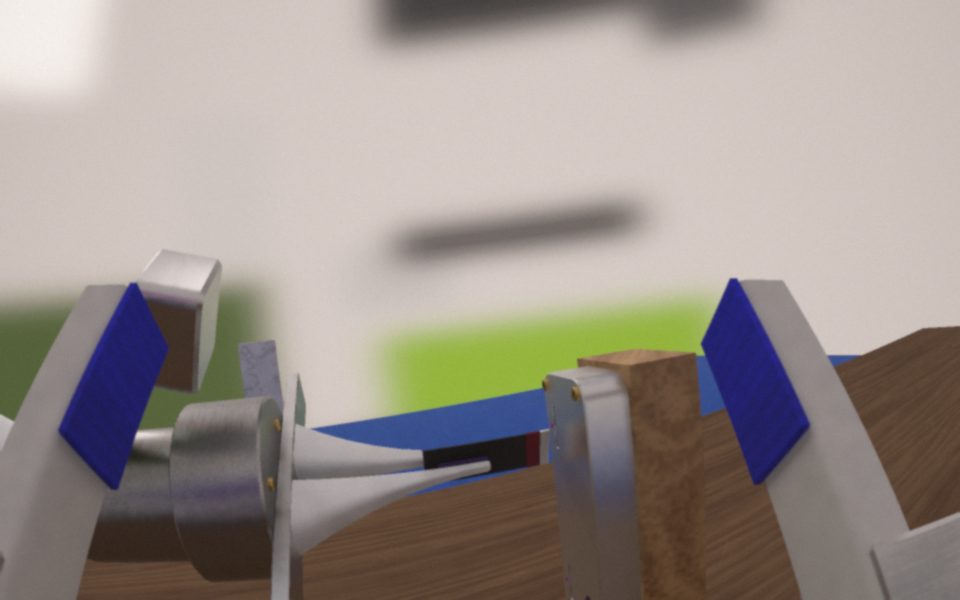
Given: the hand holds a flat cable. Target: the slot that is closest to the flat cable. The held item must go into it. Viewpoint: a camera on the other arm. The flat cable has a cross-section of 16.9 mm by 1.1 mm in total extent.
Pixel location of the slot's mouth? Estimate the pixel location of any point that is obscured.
(555, 427)
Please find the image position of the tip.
(548, 446)
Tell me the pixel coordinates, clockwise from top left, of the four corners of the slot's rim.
(552, 406), (554, 406), (558, 448), (556, 447)
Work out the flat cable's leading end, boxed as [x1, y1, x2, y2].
[547, 428, 549, 463]
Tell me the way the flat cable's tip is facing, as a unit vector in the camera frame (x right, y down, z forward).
[0.97, -0.11, 0.21]
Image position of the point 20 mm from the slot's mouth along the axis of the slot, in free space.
(509, 435)
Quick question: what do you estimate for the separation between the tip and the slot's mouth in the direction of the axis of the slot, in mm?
4 mm
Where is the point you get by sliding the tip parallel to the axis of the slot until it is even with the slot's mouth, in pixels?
(557, 444)
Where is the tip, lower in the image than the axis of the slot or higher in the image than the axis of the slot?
lower
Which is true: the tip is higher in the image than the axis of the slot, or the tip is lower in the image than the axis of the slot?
lower
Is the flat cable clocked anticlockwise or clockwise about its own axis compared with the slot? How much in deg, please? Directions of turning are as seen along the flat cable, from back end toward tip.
clockwise, 22°
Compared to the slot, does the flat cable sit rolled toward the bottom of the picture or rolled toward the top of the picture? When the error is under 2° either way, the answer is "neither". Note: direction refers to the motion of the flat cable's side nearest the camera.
down
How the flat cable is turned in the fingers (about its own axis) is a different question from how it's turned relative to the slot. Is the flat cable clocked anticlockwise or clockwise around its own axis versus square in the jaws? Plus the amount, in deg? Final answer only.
anticlockwise, 7°
